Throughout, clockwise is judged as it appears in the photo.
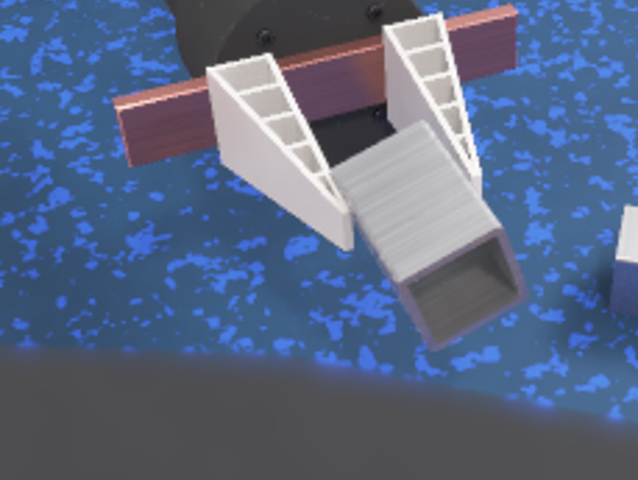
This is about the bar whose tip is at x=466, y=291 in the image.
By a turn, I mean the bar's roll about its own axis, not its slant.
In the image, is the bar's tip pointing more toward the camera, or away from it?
toward
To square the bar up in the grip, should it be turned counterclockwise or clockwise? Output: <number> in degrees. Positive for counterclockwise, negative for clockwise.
-17
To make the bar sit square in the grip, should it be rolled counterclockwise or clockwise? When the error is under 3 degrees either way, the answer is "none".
clockwise
